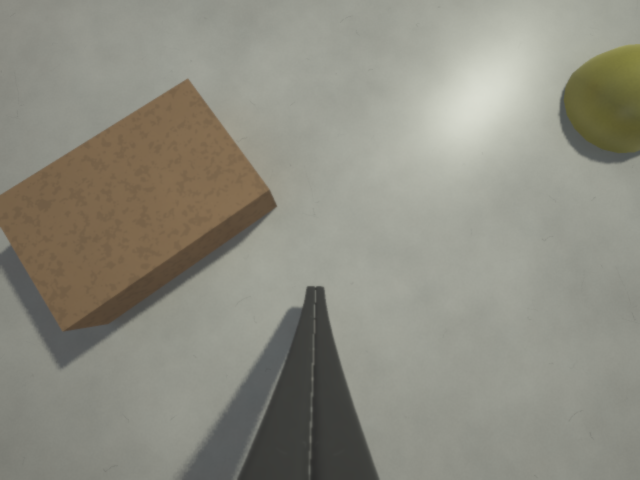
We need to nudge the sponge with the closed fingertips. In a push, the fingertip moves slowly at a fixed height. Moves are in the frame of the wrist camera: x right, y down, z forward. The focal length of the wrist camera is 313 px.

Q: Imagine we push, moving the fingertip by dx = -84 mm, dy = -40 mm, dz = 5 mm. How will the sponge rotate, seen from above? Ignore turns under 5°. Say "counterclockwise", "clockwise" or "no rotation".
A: no rotation

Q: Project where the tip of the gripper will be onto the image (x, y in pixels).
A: (152, 211)

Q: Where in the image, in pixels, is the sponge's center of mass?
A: (146, 205)

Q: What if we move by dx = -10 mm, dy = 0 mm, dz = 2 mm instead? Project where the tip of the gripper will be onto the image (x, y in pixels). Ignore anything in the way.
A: (295, 289)
